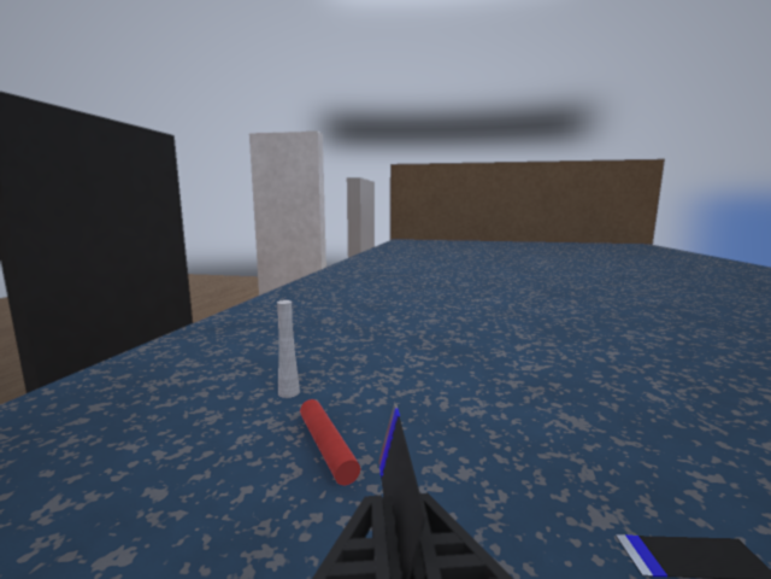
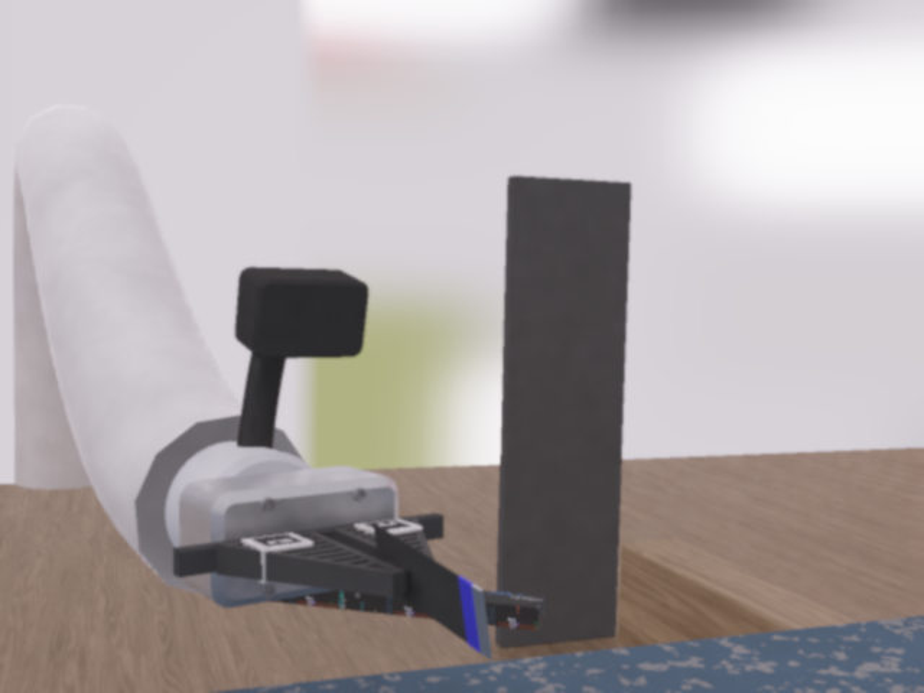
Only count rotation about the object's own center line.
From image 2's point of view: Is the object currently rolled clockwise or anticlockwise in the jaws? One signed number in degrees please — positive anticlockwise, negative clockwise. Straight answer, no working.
+15
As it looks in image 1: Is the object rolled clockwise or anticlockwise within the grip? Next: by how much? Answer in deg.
clockwise, 15°
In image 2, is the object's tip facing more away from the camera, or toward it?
toward
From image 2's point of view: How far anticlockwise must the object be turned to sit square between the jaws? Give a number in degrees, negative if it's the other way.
-15
